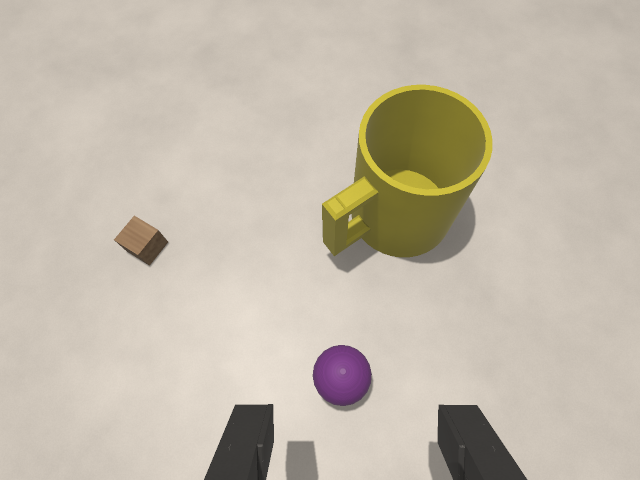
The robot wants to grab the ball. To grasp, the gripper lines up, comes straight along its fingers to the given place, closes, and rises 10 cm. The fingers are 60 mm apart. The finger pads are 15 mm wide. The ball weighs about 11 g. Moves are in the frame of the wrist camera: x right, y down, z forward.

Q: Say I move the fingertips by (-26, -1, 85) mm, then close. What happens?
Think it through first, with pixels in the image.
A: Open fingertips: (242, 359) and (351, 359)
Their height above the table: 26 mm
Way in: a finger hits the ball at (352, 379).
Answer: A finger hits the ball on the way in.

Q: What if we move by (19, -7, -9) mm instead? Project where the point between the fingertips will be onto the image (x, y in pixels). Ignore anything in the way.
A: (413, 412)

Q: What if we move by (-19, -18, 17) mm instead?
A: (305, 361)
